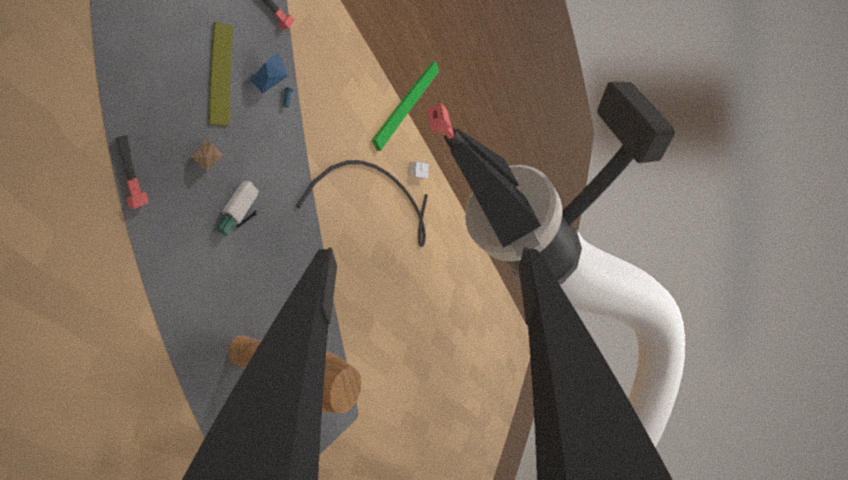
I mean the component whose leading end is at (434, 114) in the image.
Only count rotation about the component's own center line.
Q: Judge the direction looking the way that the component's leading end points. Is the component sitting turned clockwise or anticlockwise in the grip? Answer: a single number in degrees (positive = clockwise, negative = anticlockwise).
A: -12
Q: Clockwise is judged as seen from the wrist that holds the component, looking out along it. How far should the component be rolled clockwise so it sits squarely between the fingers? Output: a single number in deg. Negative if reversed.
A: 12
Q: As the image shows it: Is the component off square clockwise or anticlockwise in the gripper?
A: clockwise
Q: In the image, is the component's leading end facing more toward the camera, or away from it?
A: toward
